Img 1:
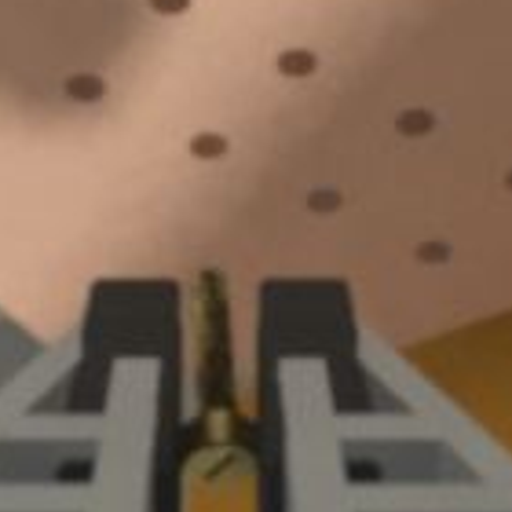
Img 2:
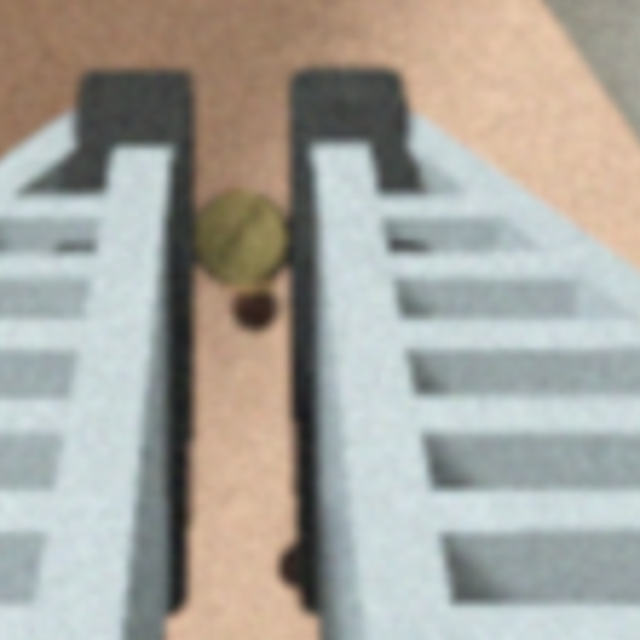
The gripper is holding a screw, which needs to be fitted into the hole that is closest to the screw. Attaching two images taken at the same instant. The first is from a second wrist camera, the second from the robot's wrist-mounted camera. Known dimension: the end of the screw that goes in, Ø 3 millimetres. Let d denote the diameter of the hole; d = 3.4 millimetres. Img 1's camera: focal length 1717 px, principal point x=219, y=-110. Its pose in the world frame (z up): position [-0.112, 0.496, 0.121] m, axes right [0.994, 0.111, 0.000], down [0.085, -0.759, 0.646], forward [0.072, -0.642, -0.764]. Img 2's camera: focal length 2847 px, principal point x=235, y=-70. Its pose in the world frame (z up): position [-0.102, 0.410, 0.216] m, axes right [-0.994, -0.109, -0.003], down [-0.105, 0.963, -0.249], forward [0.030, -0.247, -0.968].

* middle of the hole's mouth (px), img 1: x=208, y=146
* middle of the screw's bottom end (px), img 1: x=209, y=278
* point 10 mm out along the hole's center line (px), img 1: x=208, y=242
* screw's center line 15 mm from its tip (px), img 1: x=219, y=449
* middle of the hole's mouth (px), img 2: x=255, y=308
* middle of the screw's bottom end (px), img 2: x=254, y=274
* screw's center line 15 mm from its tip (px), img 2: x=241, y=240
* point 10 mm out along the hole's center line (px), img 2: x=256, y=289
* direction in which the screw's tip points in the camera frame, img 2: [0.06, 0.25, 0.97]
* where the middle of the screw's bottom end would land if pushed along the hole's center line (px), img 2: x=253, y=299
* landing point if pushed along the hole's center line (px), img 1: x=210, y=151
